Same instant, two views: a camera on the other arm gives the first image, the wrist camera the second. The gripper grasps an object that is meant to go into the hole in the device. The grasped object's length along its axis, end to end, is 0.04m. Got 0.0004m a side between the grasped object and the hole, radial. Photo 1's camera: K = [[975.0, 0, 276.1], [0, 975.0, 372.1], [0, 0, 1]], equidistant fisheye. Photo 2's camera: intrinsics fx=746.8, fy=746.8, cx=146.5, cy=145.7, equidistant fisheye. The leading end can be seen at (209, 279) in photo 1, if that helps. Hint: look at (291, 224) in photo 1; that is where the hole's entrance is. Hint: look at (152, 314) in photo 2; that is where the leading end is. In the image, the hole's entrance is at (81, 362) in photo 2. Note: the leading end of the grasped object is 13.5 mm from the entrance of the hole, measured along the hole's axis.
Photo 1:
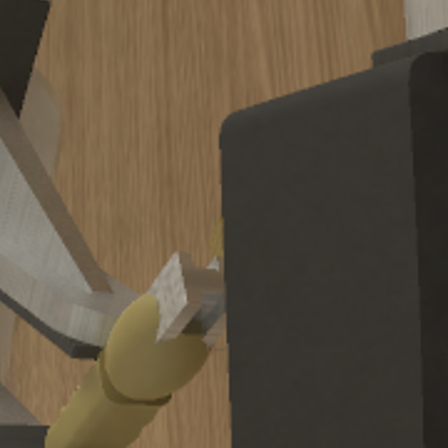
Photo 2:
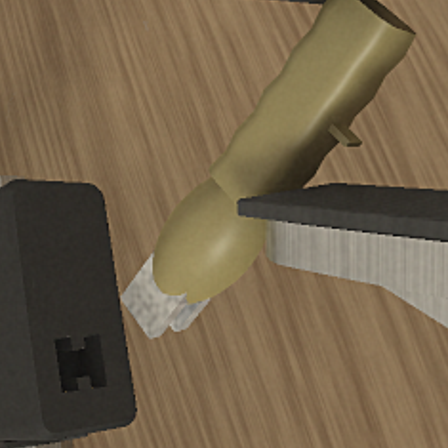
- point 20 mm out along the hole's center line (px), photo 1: (162, 245)
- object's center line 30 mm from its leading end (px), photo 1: (99, 422)
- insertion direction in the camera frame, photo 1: [0.61, 0.02, -0.79]
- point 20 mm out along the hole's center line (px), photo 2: (191, 340)
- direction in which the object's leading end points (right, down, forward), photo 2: [-0.49, 0.75, 0.44]
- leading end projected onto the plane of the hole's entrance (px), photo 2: (83, 332)
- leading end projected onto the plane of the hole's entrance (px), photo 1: (302, 270)

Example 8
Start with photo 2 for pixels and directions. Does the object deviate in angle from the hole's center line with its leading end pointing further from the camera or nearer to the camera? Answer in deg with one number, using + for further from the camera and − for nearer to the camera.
-6

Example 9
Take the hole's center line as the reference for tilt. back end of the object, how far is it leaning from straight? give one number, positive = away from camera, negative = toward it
+6°

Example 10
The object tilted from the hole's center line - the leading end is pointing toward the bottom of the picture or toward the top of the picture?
down

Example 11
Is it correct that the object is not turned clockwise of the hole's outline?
Yes

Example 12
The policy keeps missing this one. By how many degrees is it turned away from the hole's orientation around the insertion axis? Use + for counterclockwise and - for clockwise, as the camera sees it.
8°

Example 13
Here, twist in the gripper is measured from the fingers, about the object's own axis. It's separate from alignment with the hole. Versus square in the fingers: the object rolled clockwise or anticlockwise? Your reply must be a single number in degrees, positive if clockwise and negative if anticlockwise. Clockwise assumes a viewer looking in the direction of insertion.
7

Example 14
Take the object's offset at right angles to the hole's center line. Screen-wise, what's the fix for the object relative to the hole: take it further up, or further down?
Take it further down on the screen.

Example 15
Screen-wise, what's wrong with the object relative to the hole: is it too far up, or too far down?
It's too far up on the screen.

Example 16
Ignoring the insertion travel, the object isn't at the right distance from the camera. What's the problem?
It's too far from the camera.

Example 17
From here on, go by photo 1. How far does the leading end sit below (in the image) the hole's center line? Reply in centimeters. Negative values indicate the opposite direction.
0.38

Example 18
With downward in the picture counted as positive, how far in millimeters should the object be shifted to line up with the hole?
-3.8 mm
